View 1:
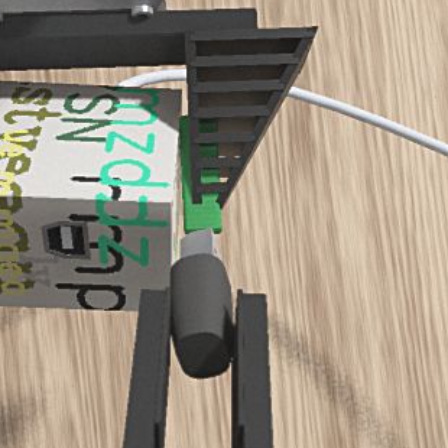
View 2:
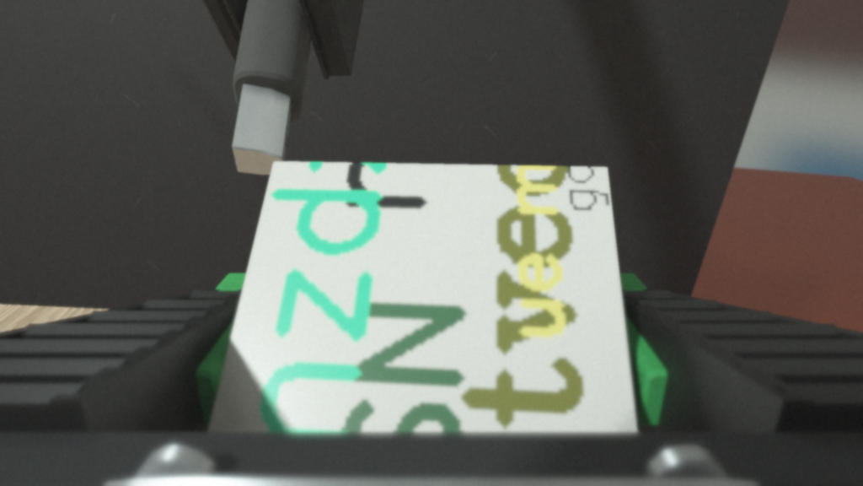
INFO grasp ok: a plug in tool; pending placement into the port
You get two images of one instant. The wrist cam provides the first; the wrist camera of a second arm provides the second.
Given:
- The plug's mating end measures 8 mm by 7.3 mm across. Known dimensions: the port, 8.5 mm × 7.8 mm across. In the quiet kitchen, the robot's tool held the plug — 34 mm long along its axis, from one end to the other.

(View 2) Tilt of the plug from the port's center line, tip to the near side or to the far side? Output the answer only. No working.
Far side
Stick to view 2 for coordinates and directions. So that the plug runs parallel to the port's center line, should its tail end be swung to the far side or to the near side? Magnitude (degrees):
Far side, 5°
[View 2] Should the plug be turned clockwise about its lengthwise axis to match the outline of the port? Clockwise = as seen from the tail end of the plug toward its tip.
Yes
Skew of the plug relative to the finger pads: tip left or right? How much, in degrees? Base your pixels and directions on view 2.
Right, 2°
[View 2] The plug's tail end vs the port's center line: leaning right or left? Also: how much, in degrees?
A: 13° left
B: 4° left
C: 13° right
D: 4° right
B
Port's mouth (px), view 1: (66, 240)
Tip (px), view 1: (200, 245)
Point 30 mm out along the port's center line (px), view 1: (42, 341)
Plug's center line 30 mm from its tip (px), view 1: (202, 339)
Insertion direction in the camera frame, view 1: [0.00, -0.70, 0.72]
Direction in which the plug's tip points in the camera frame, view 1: [-0.05, -0.62, 0.79]
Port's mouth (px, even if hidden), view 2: (440, 207)
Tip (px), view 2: (258, 163)
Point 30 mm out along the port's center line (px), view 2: (449, 68)
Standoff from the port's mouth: 5 mm
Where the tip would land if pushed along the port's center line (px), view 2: (252, 188)
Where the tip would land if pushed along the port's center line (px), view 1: (200, 231)
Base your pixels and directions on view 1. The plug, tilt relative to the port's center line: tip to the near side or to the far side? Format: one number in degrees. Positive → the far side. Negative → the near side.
6
